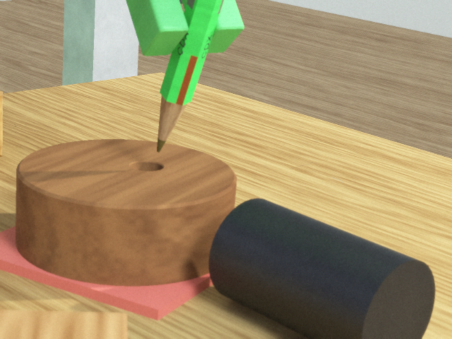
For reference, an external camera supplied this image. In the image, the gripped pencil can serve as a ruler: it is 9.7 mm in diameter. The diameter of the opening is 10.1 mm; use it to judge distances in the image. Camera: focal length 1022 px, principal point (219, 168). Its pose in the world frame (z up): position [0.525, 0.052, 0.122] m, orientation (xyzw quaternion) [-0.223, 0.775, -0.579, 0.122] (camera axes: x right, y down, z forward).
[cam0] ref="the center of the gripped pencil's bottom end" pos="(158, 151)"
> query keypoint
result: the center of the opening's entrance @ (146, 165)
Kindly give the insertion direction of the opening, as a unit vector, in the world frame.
[0.00, 0.00, -1.00]
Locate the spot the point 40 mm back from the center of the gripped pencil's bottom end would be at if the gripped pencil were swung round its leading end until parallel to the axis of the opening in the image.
(165, 19)
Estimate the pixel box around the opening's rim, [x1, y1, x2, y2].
[130, 160, 162, 170]
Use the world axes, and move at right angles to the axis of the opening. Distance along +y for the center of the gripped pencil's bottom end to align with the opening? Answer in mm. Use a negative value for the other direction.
-2
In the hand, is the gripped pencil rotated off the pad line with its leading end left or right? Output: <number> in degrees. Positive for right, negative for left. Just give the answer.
-4
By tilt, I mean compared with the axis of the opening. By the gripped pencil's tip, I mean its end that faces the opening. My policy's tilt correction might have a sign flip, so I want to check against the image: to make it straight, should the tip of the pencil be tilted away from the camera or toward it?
The tip should be tilted toward the camera.
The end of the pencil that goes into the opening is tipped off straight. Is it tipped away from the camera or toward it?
away
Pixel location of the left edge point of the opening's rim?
(130, 164)
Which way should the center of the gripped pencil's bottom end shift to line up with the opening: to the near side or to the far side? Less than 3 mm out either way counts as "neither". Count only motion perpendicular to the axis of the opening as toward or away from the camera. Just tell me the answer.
far side
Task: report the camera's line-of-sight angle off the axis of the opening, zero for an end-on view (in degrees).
72°
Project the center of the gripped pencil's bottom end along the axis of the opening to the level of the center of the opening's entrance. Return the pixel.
(157, 171)
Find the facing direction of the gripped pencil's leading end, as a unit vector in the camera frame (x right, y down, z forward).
[-0.29, 0.82, 0.49]
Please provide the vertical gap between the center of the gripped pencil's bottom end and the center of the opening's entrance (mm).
6 mm
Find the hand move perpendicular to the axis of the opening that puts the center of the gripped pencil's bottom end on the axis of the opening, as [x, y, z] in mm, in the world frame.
[5.3, -2.4, 0.0]
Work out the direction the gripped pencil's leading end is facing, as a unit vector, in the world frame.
[0.31, -0.09, -0.95]
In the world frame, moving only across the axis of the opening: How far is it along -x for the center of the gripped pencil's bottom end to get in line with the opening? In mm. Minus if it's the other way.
-5
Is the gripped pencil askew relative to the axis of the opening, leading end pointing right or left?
left
